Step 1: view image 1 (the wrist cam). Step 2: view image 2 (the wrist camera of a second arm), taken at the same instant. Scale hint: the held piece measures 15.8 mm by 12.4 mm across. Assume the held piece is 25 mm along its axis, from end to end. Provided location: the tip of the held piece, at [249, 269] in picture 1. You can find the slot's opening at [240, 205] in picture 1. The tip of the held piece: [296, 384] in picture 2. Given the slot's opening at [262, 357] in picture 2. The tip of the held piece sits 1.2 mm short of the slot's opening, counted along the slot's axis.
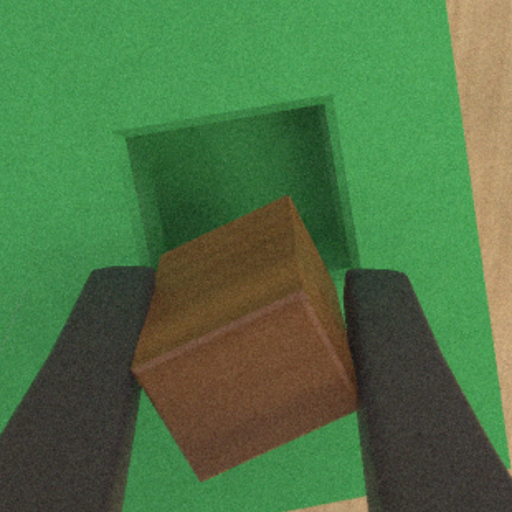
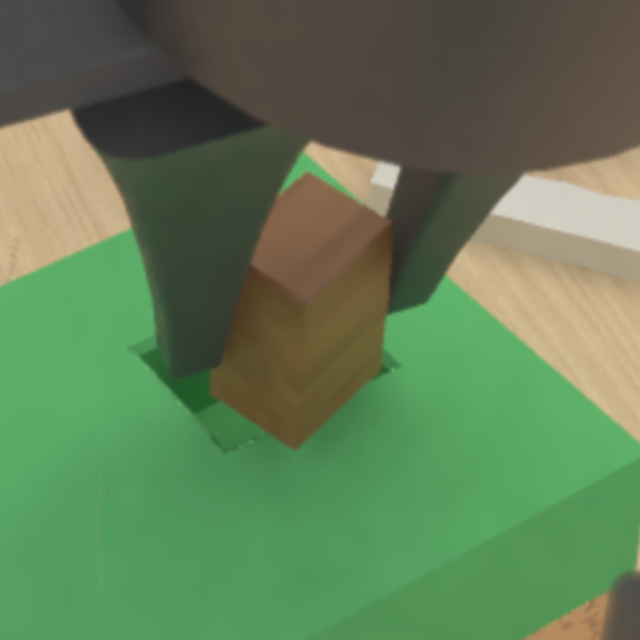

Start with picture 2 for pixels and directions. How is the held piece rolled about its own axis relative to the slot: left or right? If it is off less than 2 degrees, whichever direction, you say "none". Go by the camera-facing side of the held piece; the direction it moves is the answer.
right
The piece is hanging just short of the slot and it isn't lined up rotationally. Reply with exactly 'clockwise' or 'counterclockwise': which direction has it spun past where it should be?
counterclockwise
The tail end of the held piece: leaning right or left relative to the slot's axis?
right
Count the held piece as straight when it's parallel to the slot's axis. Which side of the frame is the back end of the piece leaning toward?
Right
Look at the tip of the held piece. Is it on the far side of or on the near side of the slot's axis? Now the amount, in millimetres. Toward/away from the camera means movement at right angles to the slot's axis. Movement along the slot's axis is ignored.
6.1 mm to the near side
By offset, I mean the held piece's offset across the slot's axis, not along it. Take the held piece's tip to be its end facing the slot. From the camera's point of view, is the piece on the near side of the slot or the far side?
The near side.
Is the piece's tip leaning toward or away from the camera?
It's leaning away from the camera.
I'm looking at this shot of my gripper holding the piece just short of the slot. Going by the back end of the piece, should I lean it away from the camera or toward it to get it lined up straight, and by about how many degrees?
Away from the camera, 7°
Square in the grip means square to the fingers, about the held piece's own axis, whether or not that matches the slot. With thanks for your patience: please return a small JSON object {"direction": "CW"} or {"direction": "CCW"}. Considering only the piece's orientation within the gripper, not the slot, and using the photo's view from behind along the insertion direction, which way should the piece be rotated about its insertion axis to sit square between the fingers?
{"direction": "CW"}
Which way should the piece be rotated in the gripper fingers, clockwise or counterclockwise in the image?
Clockwise
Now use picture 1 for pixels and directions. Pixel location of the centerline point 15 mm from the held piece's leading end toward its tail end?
[249, 332]
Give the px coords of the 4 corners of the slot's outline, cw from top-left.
[123, 139], [325, 104], [352, 269], [157, 305]
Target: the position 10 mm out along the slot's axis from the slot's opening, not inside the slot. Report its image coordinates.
[238, 225]
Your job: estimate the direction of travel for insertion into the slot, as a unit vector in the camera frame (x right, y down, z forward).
[-0.07, -0.14, 0.99]
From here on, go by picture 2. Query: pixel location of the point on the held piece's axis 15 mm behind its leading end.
[302, 298]
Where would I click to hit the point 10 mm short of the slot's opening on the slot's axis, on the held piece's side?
[260, 294]
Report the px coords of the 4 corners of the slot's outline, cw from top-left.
[137, 349], [295, 276], [390, 364], [227, 445]
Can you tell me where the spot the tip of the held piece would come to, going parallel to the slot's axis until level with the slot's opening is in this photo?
[296, 392]
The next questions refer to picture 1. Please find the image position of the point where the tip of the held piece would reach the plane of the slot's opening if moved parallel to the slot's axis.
[249, 266]
